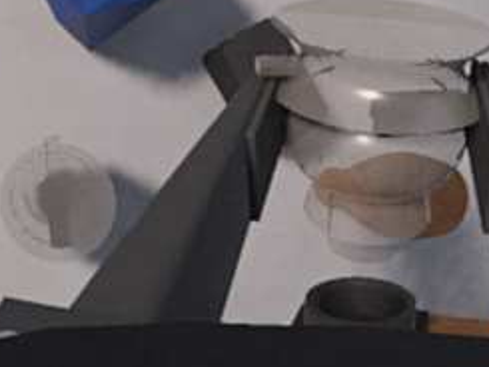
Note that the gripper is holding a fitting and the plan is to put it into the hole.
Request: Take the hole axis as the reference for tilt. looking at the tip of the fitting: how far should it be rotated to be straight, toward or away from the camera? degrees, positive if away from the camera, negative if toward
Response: -13°
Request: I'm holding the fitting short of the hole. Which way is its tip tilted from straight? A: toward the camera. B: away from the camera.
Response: B
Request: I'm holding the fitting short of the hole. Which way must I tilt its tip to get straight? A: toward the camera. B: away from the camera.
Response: A
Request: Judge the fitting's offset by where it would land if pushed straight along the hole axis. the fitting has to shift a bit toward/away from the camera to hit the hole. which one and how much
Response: toward, 6.5 mm
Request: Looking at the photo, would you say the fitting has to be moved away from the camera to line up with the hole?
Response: No
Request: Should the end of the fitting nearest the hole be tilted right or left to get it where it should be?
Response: right
